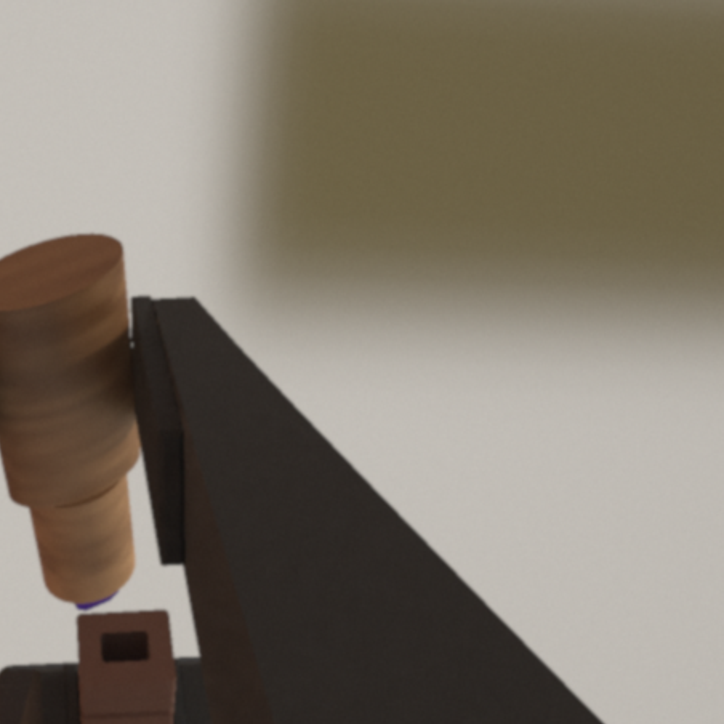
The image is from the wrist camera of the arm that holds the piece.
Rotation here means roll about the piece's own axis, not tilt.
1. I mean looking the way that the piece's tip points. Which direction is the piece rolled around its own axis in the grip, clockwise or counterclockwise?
counterclockwise
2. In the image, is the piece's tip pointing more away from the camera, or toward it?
away
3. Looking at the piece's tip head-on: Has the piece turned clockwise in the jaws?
yes
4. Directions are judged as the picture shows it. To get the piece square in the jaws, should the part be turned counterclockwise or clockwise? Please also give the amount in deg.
21° clockwise
